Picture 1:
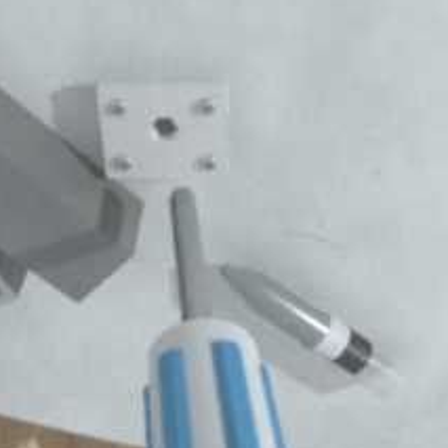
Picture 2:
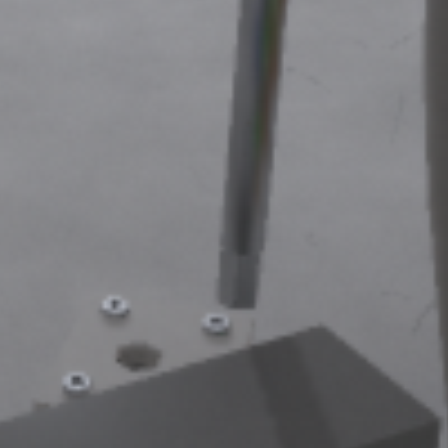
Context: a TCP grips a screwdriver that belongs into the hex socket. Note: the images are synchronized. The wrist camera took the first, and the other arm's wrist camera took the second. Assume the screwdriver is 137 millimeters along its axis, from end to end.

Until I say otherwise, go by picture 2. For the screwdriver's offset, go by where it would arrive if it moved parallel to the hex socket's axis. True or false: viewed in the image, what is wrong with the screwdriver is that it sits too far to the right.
True

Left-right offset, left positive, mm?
-15.5 mm

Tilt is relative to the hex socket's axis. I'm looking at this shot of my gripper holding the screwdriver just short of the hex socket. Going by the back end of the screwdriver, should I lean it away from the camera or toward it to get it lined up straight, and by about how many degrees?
Toward the camera, 8°

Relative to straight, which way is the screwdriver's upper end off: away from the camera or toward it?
Its upper end is off away from the camera.

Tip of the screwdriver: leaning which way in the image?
Left

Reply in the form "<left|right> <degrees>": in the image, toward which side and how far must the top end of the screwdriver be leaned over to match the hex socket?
left 2

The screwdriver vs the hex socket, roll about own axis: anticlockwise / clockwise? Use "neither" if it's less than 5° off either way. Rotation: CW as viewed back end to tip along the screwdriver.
neither
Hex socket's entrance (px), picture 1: (164,130)
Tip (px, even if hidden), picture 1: (182,195)
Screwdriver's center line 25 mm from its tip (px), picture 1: (188,251)
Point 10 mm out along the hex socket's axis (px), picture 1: (160,148)
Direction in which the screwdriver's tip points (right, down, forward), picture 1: [-0.14, -0.52, 0.84]
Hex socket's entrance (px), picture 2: (139,356)
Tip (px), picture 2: (237,302)
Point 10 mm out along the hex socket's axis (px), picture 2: (140,305)
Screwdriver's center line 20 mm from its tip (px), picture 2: (247,188)
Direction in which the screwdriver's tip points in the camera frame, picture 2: [0.00, 0.94, 0.35]
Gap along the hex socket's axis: 10.4 mm
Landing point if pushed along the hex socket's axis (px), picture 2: (233,355)
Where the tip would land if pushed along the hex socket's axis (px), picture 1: (184,175)

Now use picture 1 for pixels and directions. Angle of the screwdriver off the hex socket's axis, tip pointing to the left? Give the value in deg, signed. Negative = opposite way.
8

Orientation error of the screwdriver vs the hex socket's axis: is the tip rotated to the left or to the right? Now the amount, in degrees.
8° left
